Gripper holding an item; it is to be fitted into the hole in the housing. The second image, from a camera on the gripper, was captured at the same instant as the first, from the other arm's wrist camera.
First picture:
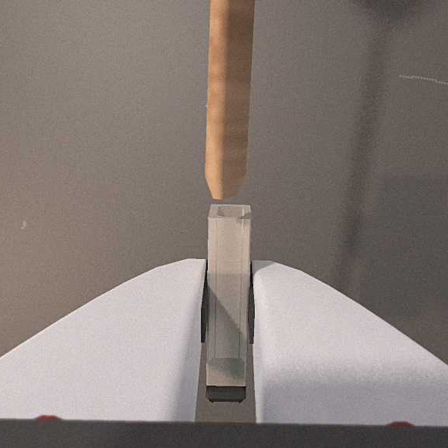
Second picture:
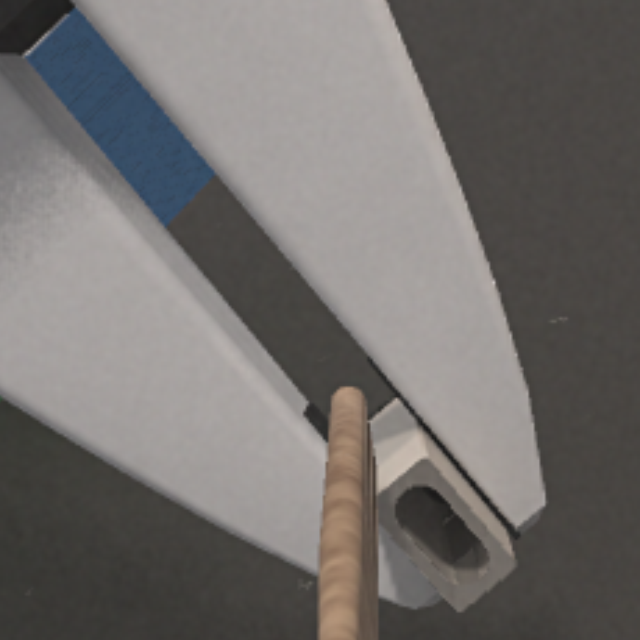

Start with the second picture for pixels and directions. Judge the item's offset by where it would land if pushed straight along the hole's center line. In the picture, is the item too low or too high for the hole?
It's too high in the picture.
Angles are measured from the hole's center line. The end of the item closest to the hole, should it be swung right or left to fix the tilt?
It should be swung left.
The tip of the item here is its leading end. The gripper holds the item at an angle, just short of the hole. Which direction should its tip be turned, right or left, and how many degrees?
Left, 1.5 degrees
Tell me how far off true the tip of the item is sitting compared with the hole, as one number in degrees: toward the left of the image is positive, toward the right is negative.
-1.5°
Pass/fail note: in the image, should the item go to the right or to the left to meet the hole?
To the right
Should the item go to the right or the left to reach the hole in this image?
The right
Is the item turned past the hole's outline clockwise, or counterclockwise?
clockwise
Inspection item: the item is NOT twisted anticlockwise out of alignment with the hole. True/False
True
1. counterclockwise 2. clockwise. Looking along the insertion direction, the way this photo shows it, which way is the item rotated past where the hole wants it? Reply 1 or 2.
2
